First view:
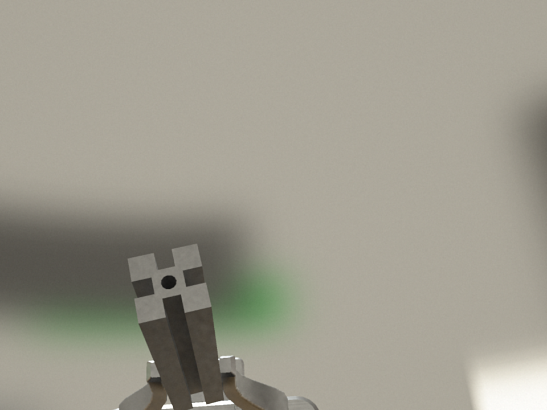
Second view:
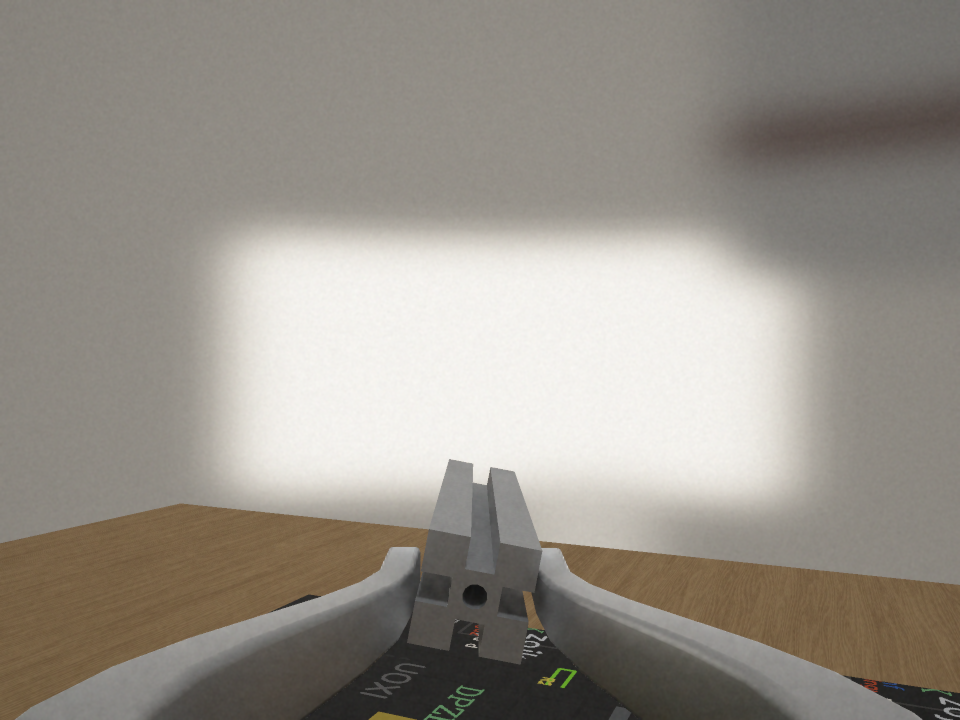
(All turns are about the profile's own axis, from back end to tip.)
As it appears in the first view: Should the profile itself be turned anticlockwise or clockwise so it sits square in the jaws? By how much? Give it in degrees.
clockwise, 10°
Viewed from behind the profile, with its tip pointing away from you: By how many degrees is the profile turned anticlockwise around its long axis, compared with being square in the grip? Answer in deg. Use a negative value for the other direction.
-10
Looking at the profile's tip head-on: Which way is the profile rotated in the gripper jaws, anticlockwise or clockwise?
anticlockwise
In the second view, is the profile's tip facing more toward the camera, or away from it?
away
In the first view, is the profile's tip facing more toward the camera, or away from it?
toward
